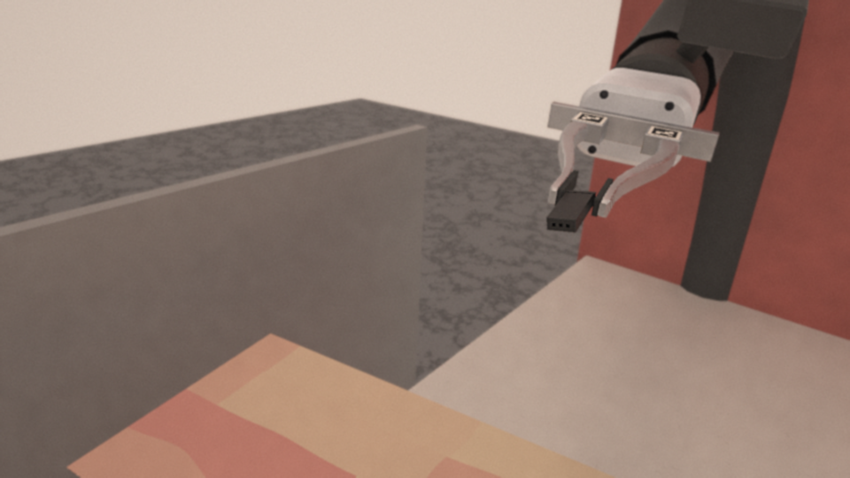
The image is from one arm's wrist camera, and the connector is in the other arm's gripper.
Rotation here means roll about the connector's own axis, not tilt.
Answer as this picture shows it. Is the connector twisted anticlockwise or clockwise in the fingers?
Anticlockwise
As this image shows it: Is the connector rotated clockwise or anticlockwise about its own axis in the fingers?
Anticlockwise
